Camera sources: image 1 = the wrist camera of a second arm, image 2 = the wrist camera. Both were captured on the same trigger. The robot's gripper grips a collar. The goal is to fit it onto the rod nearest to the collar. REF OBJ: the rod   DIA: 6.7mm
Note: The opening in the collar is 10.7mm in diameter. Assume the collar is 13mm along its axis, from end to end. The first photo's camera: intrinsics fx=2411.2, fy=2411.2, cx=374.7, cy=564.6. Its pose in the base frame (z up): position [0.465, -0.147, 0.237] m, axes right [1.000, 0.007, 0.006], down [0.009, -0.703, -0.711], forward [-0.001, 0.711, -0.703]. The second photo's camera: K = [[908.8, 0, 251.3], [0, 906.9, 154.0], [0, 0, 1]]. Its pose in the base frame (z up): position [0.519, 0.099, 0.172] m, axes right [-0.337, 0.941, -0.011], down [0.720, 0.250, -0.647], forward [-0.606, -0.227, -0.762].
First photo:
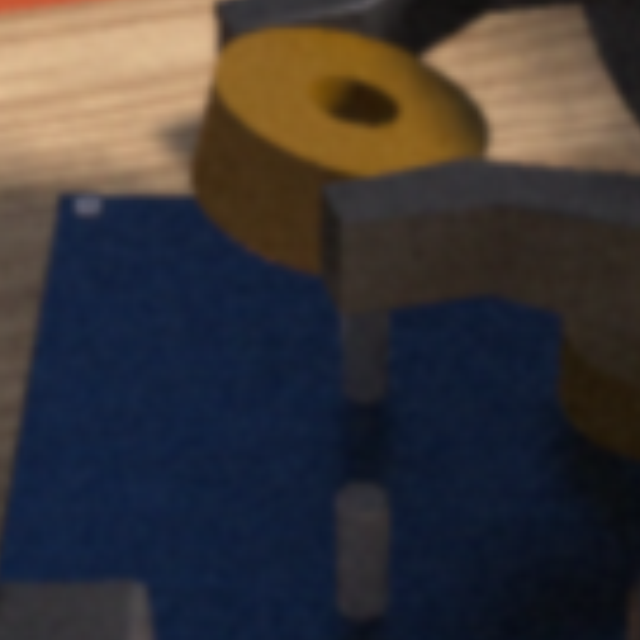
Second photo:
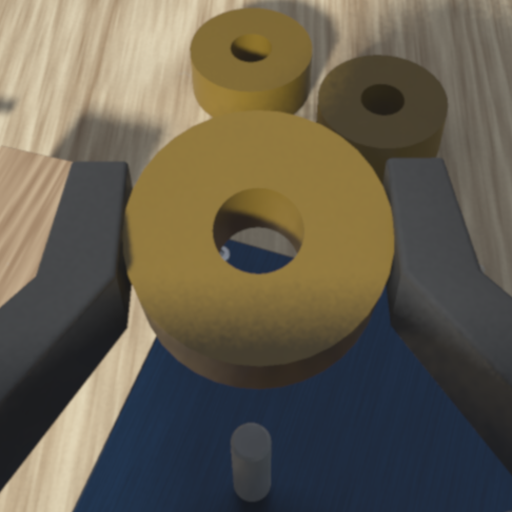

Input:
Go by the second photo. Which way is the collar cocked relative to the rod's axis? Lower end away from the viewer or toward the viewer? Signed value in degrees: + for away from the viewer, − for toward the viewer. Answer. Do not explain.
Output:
15
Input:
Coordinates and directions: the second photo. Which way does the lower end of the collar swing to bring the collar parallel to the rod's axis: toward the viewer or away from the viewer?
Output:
Toward
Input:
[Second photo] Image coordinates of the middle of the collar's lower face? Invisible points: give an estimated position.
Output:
(258, 266)
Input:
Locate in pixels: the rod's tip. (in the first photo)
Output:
(362, 497)
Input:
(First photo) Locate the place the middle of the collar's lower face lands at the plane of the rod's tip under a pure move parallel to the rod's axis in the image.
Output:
(327, 497)
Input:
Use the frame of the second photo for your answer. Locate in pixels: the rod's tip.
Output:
(250, 440)
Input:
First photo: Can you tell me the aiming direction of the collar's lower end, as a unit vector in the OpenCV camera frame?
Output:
[-0.25, 0.75, 0.61]
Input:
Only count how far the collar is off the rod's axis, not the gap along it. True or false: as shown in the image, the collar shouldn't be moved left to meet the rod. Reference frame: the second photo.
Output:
False
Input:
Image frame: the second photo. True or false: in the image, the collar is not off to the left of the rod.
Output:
True
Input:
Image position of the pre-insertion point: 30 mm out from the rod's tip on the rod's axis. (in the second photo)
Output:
(248, 353)
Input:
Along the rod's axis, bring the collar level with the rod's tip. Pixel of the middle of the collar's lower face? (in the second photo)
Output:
(259, 416)
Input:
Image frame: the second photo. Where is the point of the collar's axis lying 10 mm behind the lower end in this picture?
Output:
(258, 240)
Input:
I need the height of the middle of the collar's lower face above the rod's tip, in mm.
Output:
45.6
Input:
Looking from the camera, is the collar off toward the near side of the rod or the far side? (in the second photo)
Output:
Far side
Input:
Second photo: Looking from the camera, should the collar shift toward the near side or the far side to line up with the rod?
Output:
Near side
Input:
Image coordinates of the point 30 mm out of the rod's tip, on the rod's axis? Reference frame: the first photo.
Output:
(363, 312)
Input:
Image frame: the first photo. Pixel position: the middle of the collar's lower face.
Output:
(324, 203)
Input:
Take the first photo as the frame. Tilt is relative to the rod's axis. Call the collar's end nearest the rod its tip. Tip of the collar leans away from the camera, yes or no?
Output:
No
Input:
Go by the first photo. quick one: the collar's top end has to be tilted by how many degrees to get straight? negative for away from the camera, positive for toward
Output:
+5°
